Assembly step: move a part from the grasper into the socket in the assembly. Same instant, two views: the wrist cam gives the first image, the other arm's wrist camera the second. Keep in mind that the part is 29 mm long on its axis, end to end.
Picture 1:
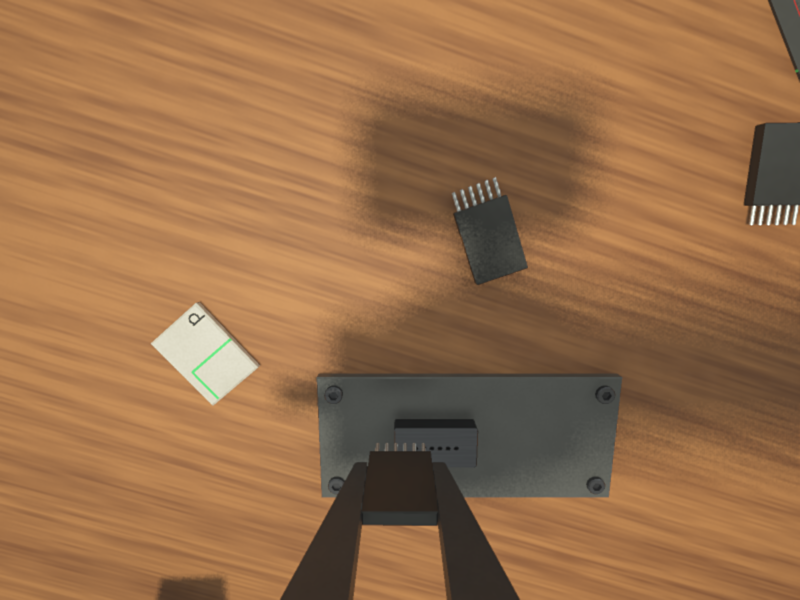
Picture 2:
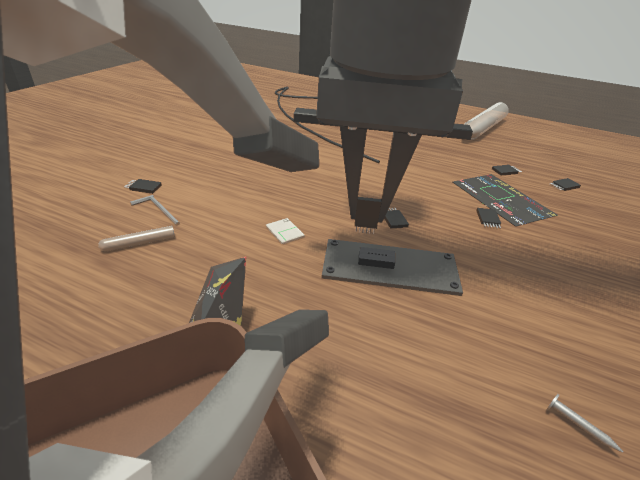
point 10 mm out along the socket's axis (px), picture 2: (379, 243)
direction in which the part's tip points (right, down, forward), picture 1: [0.01, -0.21, 0.98]
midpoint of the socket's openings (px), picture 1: (435, 448)

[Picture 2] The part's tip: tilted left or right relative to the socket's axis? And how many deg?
0 degrees

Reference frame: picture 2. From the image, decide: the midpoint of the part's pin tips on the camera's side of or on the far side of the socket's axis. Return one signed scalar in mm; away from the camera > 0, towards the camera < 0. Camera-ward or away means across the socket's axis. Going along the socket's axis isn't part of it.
7.5
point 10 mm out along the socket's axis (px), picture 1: (438, 467)
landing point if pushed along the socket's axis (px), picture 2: (362, 245)
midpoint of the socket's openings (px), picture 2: (377, 254)

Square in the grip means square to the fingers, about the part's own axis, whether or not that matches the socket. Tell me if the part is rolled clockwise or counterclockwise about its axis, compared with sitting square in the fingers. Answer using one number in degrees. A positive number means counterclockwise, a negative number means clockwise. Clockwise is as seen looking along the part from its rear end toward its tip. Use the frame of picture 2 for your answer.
0
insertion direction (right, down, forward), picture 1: [0.00, -0.19, 0.98]
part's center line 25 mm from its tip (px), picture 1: (399, 507)
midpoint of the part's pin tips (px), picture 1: (400, 444)
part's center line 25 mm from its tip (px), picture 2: (368, 203)
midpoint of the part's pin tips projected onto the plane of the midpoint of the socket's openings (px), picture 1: (400, 424)
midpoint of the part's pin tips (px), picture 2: (364, 232)
